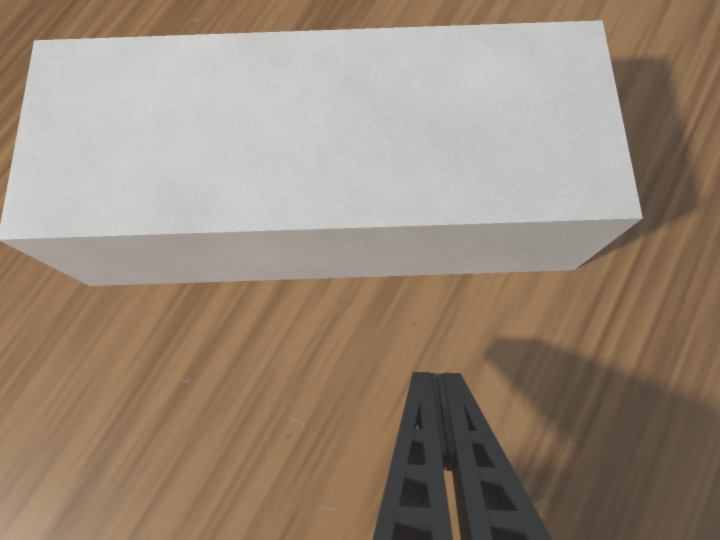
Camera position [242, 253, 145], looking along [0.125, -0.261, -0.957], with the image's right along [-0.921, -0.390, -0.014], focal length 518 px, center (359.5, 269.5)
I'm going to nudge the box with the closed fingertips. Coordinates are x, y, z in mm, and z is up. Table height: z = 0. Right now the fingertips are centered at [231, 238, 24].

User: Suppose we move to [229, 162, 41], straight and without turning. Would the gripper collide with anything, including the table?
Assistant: Yes

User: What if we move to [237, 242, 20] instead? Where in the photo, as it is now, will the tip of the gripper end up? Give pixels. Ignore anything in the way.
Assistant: [402, 390]

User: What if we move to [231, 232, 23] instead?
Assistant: [443, 359]

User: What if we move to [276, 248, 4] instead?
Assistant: [259, 358]

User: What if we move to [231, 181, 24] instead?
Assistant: [513, 173]

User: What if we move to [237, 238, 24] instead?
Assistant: [413, 371]
